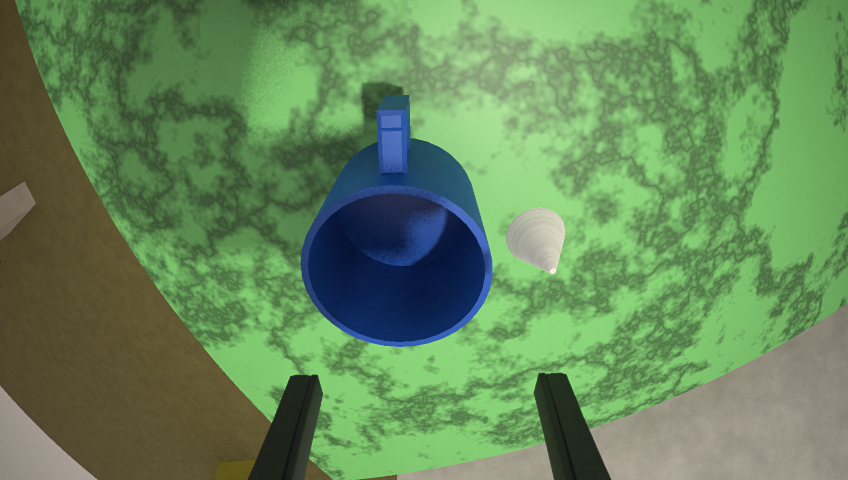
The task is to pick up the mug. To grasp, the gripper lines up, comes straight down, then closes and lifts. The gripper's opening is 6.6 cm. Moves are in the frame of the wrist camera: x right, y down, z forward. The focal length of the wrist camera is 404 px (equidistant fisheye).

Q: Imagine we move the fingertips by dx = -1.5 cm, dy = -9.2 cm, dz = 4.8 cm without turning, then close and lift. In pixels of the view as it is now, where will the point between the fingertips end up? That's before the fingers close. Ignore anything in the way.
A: [392, 124]

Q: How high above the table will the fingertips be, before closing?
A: 5.7 cm

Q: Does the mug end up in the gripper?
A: Yes.

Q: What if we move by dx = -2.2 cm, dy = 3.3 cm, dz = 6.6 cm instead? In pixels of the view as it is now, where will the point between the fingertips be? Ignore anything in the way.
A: [380, 401]

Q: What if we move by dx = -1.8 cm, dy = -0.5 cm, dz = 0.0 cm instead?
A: [368, 369]

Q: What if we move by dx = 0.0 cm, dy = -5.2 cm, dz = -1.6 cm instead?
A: [429, 207]

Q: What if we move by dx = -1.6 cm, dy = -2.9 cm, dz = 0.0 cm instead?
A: [372, 290]
